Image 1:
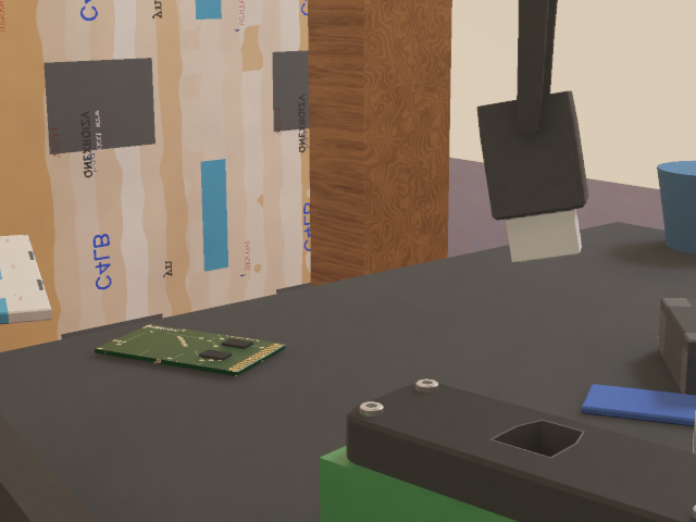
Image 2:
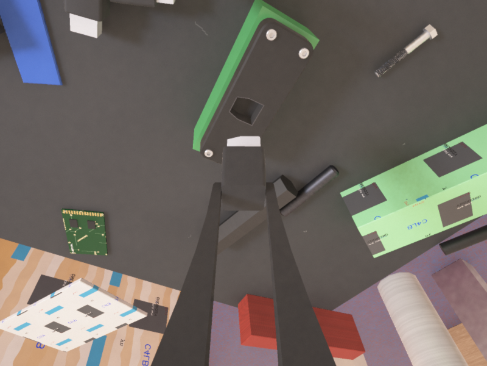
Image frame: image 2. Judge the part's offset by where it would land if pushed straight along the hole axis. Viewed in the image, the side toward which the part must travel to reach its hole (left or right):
Right

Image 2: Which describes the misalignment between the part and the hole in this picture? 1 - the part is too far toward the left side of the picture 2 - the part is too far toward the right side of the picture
1

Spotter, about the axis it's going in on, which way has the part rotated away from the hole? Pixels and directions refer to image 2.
Counterclockwise

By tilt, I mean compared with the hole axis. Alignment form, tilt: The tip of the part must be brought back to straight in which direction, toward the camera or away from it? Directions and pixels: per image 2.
The tip must be brought back 10° away from the camera.

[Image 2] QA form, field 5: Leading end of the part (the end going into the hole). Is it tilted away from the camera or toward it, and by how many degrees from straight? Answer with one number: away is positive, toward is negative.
-10°

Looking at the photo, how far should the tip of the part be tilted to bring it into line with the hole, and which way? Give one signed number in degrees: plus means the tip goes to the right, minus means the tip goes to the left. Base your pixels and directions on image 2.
-6°
